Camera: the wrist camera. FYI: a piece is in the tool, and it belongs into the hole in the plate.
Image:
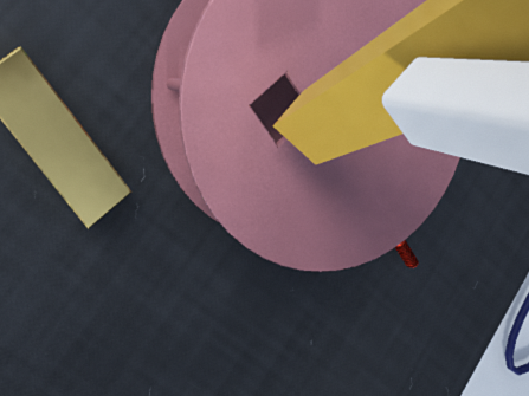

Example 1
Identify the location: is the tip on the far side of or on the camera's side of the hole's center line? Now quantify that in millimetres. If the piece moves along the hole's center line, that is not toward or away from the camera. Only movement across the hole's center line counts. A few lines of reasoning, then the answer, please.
Tip at (309, 126), hole at (282, 109)
Gap along the axis ≈ 13.3 mm
Pushed straight in, it lands at (285, 119)
Its miss has a component of 5.0 px away from the camera
Scale that way ≈ 2.48 px/mm
Offset = 5.0 / 2.48 = 2.0 mm
So: 2.0 mm to the far side
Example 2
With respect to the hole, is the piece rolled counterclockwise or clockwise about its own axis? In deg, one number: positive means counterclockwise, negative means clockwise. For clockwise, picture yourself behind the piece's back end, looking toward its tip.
4
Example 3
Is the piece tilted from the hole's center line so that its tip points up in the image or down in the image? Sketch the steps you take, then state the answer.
Tip at (309, 126)
50 mm back along its center line: (404, 74)
If it were straight, that would be at (453, 166)
The difference has a component of 77.0 px up in the image
At about 4.49 px/mm, that's 77.0 / 4.49 = 17.1 mm
Its back end leans asin(17.1 / 50) = 20° that way, so its tip points down in the image
So: down
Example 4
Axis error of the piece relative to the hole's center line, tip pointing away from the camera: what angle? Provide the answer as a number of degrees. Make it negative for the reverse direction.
16
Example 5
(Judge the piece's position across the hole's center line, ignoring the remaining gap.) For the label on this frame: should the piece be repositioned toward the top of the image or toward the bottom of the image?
Top
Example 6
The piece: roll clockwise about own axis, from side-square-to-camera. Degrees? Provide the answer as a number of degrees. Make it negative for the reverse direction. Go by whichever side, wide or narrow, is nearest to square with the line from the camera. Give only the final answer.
-18
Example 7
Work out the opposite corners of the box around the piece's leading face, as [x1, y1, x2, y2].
[272, 90, 345, 165]
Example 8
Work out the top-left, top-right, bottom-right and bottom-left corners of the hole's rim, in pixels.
(250, 105), (287, 72), (314, 112), (278, 145)
